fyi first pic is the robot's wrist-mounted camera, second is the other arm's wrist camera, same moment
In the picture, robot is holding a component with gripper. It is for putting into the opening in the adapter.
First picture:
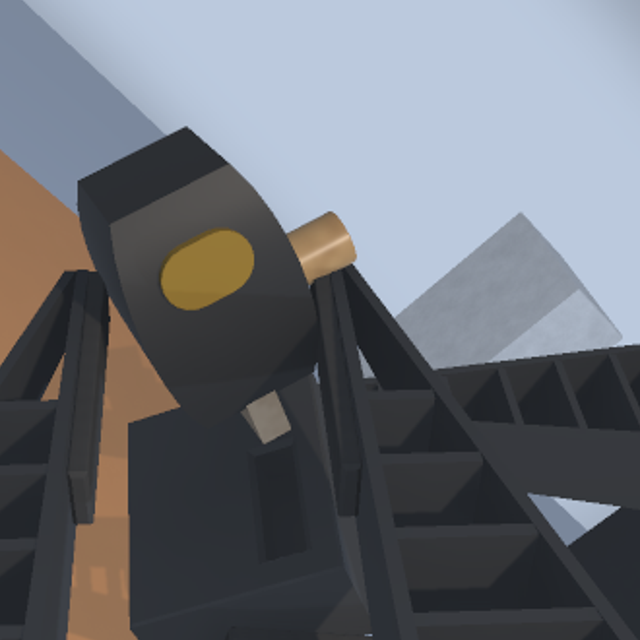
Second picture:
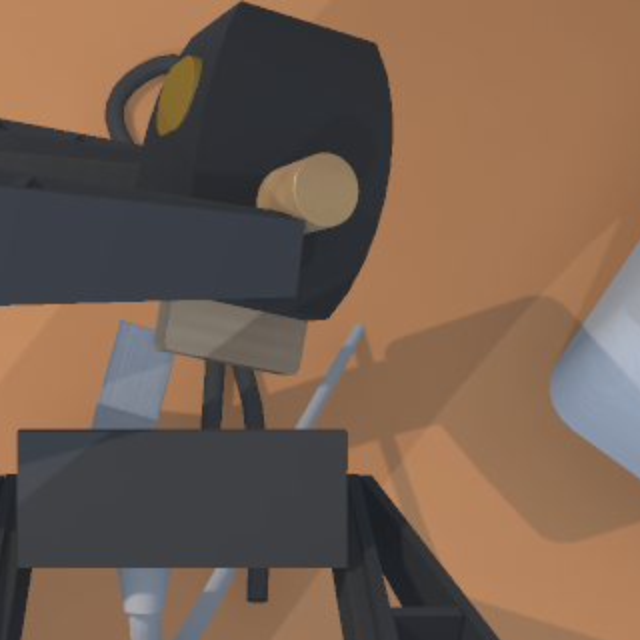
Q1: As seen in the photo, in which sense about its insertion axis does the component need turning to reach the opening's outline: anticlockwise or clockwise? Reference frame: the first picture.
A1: clockwise
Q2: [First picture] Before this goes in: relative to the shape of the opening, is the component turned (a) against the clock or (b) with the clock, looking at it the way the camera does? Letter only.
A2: a
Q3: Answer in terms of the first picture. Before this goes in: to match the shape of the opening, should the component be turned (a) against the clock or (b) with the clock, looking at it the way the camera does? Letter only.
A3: b
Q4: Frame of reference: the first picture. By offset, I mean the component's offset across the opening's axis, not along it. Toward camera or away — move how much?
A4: 9.4 mm toward the camera.
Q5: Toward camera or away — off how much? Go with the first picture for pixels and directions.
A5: 9.4 mm away from the camera.
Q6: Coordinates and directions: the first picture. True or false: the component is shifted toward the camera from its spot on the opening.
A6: False
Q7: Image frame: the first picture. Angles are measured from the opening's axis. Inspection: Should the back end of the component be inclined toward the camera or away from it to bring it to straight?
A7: The back end should be inclined 9° toward the camera.
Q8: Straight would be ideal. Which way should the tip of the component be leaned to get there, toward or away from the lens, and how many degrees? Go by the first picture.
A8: Away from the lens, 9°
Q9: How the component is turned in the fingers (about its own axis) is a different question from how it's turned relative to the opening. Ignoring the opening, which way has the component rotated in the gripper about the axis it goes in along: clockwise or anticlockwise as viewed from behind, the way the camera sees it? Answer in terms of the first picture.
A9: anticlockwise
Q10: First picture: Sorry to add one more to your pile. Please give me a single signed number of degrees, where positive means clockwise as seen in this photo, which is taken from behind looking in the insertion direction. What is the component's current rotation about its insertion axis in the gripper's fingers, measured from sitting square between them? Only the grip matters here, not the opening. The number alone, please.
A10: -19
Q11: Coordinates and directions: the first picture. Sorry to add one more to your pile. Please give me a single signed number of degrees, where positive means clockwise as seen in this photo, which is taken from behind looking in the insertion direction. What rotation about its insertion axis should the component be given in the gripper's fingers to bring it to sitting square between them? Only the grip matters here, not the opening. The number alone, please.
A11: 19
